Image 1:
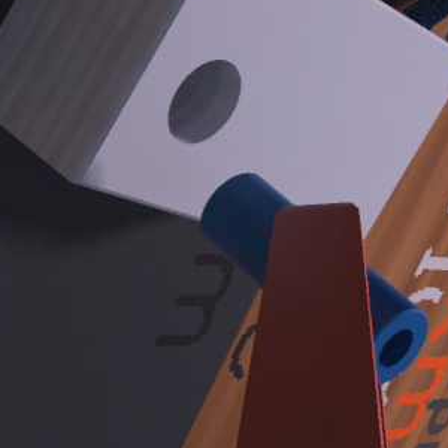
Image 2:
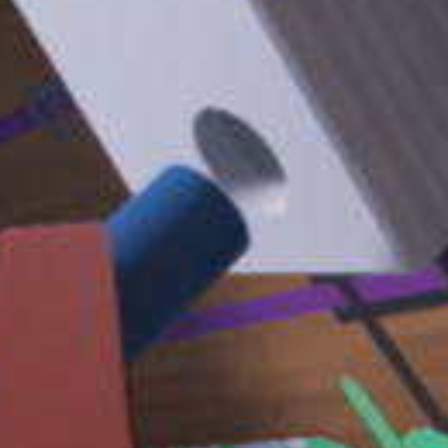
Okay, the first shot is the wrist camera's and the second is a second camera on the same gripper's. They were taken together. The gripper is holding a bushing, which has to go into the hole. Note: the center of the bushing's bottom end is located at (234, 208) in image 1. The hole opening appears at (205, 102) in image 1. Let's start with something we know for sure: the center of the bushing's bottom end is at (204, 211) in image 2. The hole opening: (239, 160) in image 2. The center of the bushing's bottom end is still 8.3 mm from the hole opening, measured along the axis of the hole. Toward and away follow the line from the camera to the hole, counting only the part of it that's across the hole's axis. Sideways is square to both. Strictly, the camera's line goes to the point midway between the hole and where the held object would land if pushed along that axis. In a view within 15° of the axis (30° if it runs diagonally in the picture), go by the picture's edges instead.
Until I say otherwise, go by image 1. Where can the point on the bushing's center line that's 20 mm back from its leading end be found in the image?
(376, 331)
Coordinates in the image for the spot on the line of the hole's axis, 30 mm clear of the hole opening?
(436, 264)
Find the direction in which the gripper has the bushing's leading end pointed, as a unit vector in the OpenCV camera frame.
[-0.64, -0.48, 0.60]
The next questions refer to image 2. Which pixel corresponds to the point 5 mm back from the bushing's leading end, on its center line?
(155, 259)
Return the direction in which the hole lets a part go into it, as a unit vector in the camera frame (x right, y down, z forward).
[0.71, -0.55, 0.45]
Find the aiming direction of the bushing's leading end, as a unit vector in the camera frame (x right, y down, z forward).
[0.66, -0.58, 0.48]
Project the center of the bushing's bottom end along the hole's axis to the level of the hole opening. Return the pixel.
(287, 140)
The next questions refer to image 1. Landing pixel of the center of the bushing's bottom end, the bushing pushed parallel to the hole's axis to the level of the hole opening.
(177, 166)
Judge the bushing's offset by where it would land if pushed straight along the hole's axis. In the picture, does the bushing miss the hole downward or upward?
It misses downward in the picture.
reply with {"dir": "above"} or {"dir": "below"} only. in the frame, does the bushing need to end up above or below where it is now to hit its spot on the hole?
{"dir": "above"}
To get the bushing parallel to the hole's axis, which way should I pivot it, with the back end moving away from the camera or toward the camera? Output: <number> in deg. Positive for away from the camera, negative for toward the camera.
+2
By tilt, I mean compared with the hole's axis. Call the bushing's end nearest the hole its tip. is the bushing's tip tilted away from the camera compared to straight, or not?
yes
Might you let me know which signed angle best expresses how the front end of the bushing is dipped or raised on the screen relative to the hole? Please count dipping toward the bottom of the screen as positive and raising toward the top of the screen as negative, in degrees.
-3°
